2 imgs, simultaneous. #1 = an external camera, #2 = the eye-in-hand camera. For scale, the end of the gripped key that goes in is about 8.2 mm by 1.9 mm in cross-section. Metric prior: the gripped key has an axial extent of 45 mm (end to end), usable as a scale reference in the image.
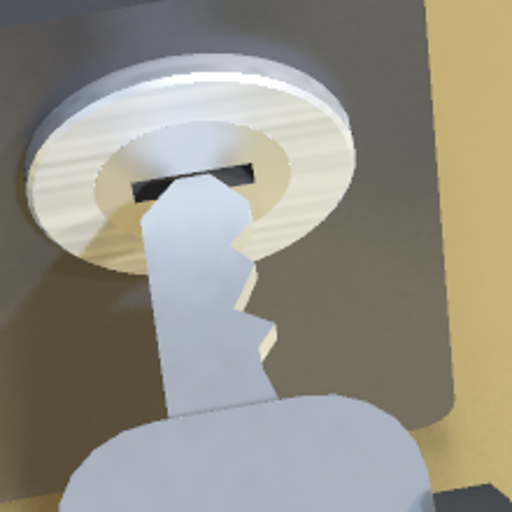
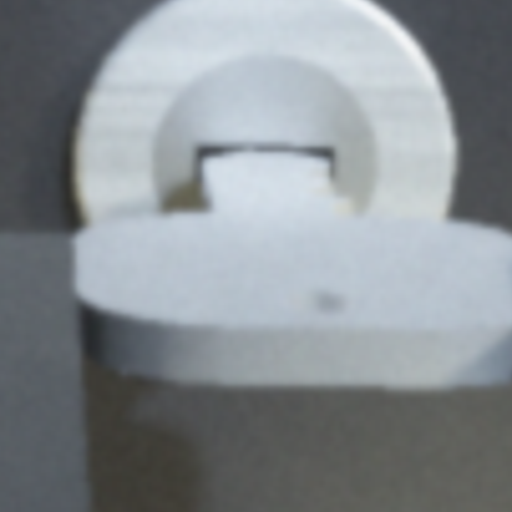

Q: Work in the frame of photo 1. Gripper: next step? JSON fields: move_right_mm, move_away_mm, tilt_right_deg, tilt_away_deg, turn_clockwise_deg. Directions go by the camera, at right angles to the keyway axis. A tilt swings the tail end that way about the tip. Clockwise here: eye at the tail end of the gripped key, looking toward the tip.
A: {"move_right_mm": 0.0, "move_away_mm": 0.0, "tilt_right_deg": 0, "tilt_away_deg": 0, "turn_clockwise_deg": 0}
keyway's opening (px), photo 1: [193, 182]
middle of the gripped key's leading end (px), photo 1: [194, 184]
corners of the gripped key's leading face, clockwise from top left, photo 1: [175, 179], [209, 173], [212, 189], [178, 195]
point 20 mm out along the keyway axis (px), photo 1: [229, 414]
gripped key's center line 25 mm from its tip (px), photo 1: [240, 478]
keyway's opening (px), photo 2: [264, 164]
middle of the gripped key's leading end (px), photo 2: [265, 166]
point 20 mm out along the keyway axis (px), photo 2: [289, 237]
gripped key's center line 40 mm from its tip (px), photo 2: [321, 330]
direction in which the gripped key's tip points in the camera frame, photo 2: [0.01, -0.23, 0.97]
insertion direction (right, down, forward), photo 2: [0.01, -0.23, 0.97]
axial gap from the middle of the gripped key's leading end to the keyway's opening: 0 mm
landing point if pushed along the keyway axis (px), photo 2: [265, 165]
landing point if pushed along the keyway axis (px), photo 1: [193, 182]
